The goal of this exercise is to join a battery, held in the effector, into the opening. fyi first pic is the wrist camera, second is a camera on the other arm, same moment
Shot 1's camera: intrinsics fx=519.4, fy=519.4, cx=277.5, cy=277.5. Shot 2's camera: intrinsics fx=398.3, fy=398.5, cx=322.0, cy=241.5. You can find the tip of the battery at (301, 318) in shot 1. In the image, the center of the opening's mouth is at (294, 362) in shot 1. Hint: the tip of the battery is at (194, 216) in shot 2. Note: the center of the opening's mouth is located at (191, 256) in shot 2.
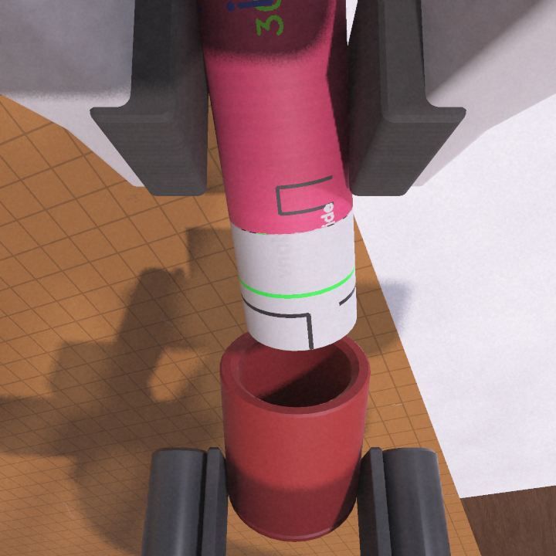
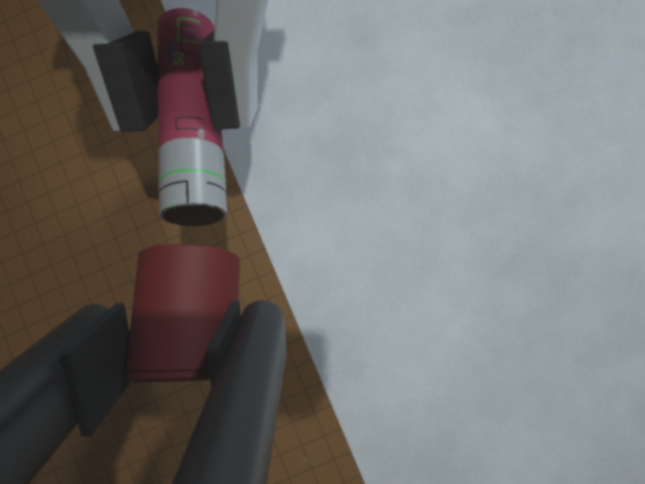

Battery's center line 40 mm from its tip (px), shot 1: (276, 60)
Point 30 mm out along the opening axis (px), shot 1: (297, 205)
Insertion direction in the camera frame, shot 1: [0.00, 0.87, 0.49]
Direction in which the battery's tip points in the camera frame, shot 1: [0.10, 0.87, 0.49]
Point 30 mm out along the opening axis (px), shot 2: (198, 160)
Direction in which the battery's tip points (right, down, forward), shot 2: [0.12, 0.95, -0.27]
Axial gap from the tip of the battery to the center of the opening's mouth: 11.1 mm
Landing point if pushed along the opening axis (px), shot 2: (191, 254)
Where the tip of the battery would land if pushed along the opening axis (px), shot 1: (299, 371)

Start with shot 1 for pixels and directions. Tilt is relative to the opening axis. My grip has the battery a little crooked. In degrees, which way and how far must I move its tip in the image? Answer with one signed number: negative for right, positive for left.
6°

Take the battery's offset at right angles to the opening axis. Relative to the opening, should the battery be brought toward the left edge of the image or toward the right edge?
It should be brought toward the left edge.

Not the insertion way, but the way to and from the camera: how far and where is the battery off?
2.5 mm too close to the camera
